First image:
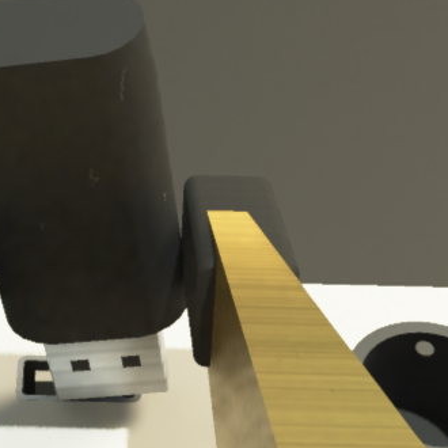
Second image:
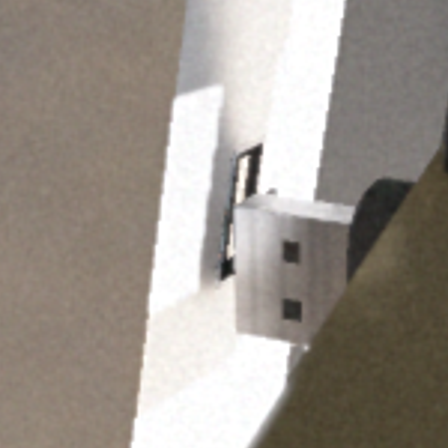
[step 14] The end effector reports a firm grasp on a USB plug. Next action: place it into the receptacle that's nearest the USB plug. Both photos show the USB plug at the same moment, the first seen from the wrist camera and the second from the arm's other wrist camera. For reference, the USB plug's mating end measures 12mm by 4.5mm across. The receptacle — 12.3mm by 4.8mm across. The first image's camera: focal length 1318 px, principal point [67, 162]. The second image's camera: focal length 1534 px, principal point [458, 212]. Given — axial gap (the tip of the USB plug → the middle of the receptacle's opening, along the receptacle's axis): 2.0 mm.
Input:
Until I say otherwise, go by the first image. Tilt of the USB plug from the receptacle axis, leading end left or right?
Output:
Right

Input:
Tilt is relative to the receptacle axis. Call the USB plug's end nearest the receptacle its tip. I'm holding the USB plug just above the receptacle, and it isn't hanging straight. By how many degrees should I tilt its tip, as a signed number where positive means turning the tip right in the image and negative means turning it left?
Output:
-10°

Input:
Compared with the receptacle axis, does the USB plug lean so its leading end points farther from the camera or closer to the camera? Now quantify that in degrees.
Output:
0°

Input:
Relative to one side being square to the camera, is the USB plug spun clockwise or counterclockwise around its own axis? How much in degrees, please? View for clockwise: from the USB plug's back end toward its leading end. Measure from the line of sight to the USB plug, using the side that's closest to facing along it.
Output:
10° clockwise

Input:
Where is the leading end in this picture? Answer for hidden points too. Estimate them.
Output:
[113, 380]

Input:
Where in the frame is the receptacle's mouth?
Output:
[78, 378]

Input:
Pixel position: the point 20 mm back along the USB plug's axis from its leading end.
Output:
[85, 252]

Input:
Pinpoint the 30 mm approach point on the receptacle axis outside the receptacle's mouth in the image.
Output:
[83, 179]

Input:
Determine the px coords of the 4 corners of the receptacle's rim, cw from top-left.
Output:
[23, 360], [134, 362], [135, 397], [21, 395]

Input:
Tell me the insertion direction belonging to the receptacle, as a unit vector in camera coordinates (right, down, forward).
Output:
[-0.01, 0.74, 0.67]

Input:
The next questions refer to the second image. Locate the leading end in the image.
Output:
[245, 263]

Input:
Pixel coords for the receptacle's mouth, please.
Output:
[240, 212]

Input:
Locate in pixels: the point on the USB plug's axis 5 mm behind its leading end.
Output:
[296, 271]

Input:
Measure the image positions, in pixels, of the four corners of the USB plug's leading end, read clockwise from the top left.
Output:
[231, 205], [256, 191], [258, 317], [233, 335]

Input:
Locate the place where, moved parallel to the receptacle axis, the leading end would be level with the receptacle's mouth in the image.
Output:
[225, 256]

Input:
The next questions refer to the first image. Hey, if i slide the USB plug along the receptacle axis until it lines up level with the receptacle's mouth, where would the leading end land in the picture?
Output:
[112, 392]
